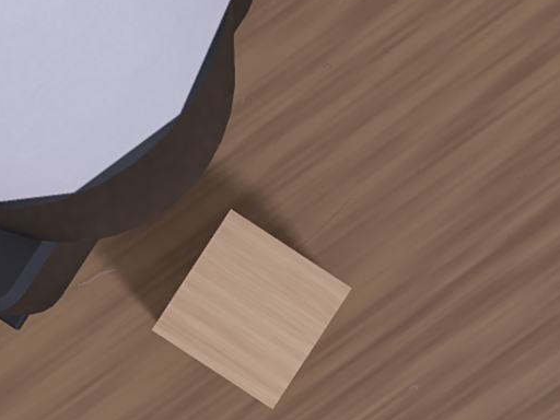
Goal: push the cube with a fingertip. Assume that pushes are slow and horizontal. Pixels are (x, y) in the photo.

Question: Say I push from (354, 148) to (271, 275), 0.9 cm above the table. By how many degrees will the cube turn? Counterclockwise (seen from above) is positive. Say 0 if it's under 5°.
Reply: 0
